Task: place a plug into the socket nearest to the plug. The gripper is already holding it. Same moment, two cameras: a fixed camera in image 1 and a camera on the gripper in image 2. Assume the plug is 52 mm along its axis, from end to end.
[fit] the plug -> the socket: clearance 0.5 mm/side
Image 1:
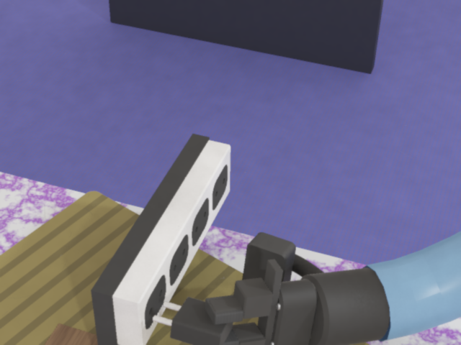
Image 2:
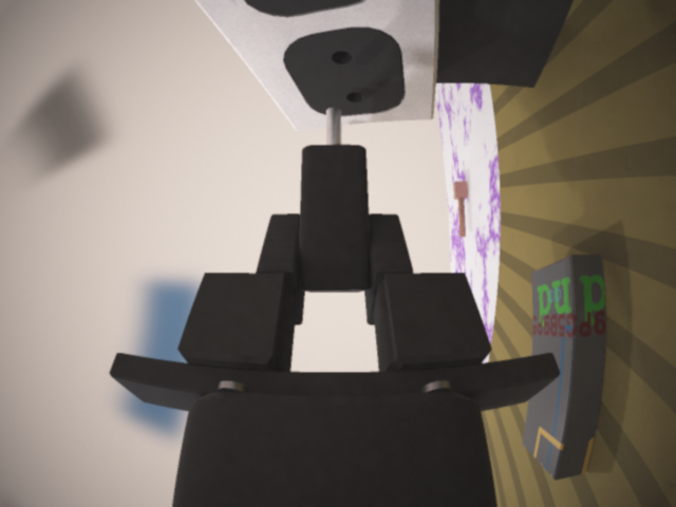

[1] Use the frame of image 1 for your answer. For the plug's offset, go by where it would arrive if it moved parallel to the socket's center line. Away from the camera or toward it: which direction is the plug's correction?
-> Away from the camera.

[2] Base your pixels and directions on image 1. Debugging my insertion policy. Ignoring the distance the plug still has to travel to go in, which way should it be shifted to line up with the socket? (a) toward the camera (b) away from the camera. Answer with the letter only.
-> b

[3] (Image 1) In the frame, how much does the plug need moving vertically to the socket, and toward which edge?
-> 5.5 mm, toward the top edge
